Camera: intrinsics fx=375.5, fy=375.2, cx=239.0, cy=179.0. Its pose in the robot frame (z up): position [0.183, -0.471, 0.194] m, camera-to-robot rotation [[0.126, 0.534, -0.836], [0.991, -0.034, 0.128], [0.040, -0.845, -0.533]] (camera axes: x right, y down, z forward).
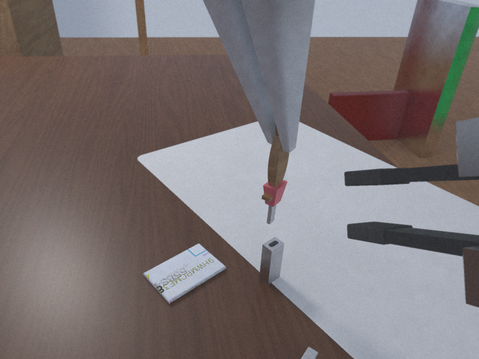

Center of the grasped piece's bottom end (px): (270, 221)
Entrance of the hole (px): (273, 243)
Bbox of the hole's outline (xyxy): [268, 240, 278, 247]
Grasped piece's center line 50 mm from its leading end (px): (280, 148)
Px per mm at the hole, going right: 1.6
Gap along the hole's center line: 15 mm
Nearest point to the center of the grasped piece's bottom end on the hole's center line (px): (275, 225)
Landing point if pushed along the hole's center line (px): (268, 240)
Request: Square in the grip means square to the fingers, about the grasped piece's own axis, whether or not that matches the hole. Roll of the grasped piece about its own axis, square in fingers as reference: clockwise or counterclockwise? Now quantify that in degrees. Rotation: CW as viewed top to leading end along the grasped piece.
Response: Unclear from this view: probably between 5 deg clockwise and 31 deg counterclockwise. I'd look again from closer, or from another side.
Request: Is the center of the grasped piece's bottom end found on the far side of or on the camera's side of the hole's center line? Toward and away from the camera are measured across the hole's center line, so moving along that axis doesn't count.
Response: Far side
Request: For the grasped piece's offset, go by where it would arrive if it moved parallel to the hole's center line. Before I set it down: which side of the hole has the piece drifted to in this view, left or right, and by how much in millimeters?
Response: Left, 4 millimeters
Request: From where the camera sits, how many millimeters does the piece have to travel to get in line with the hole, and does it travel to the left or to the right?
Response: 4 mm, to the right
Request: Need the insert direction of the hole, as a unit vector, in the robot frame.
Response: [0.00, 0.00, -1.00]
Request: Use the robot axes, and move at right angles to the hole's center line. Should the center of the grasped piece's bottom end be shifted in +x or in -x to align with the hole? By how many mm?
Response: +x, 4 mm
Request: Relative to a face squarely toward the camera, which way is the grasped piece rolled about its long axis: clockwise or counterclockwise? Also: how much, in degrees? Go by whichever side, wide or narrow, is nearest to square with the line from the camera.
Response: Unclear from this view: somewhere between 52 deg clockwise and 16 deg clockwise. A closer look or another angle would help.
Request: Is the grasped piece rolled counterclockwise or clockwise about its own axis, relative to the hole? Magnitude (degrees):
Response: Hard to tell from this view: probably between 6 deg clockwise and 31 deg counterclockwise. A closer look or another angle would help.
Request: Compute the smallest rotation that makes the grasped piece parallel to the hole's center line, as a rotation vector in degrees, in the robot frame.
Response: [2, 4, 0]
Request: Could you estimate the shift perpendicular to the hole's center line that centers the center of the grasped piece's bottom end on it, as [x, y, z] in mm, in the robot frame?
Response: [3.8, 2.6, 0.0]
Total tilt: 5 deg
